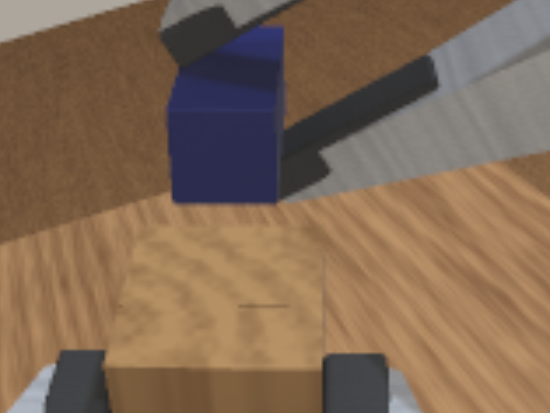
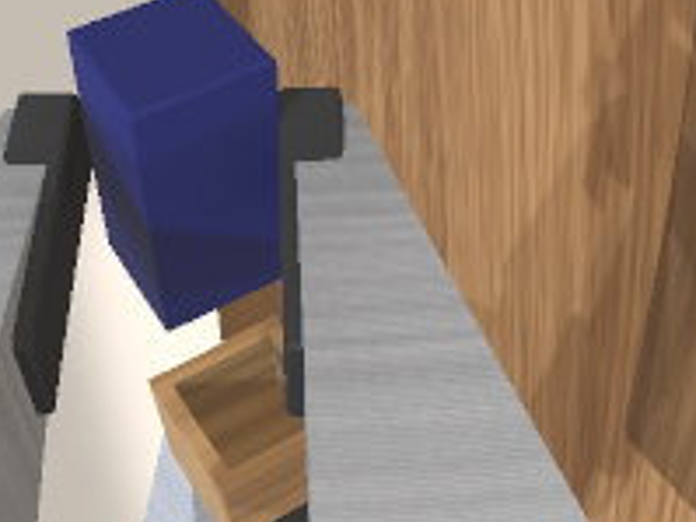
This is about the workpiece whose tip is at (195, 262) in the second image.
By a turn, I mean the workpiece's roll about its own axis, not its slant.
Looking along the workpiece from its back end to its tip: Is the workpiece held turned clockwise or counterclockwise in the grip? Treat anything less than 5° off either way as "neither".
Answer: Counterclockwise

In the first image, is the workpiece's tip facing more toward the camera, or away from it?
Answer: Toward

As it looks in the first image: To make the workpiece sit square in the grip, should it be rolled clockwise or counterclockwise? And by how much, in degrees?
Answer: 31° counterclockwise

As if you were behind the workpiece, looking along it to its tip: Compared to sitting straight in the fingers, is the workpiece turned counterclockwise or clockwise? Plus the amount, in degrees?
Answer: 31° counterclockwise

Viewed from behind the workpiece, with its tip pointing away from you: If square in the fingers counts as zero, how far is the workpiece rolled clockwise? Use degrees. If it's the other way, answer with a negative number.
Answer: -31
